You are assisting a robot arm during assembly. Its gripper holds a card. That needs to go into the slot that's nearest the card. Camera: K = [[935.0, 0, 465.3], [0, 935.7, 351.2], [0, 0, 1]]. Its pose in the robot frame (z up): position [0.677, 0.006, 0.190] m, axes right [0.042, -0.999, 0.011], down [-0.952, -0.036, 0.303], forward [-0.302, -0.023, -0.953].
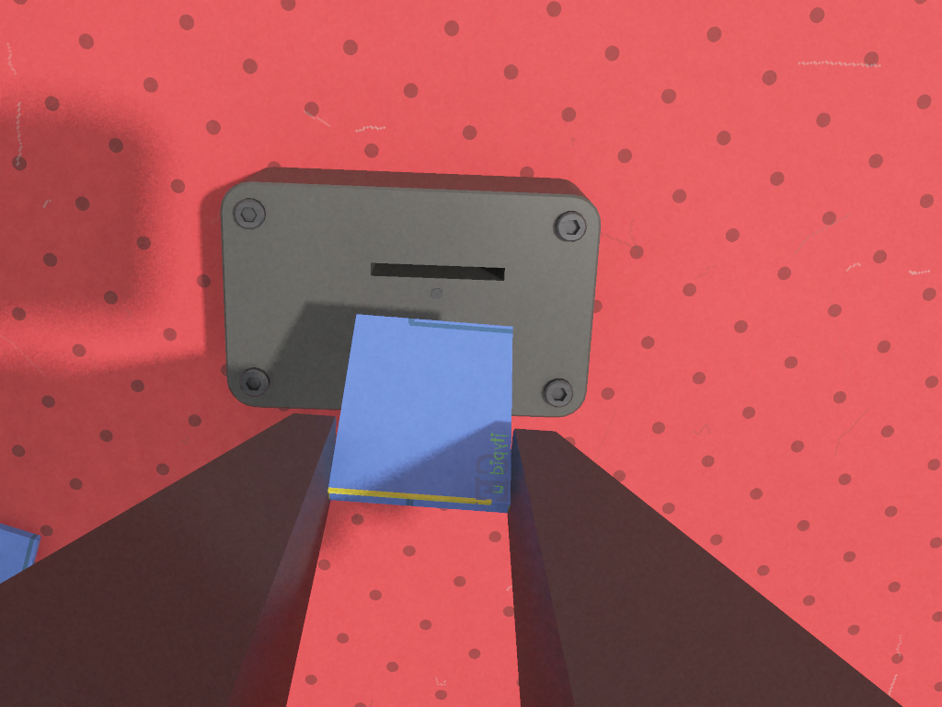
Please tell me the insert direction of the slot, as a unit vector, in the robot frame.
[0.00, 0.00, -1.00]
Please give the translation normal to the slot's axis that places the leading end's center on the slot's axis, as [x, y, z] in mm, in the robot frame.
[2.0, 0.0, 0.0]
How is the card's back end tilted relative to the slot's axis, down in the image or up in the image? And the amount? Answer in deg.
down, 32°
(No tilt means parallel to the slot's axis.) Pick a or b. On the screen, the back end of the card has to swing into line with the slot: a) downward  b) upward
b
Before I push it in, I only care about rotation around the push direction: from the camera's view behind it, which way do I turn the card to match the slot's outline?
Counterclockwise
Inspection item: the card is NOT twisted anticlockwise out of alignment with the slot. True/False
True
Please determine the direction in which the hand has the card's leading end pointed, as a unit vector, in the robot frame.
[0.53, -0.03, -0.85]
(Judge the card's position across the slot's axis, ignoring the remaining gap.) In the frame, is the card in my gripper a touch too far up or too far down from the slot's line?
down
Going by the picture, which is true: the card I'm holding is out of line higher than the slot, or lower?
lower
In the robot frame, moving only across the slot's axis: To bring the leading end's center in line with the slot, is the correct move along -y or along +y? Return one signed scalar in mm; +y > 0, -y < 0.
0
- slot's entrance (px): (437, 271)
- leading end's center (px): (434, 324)
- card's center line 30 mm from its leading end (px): (420, 490)
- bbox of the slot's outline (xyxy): [370, 262, 504, 280]
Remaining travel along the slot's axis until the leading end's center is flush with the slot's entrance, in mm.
Hard to tell from nearly end-on: roughly 22 to 41 mm. A look from the side would help.
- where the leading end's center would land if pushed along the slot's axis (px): (437, 282)
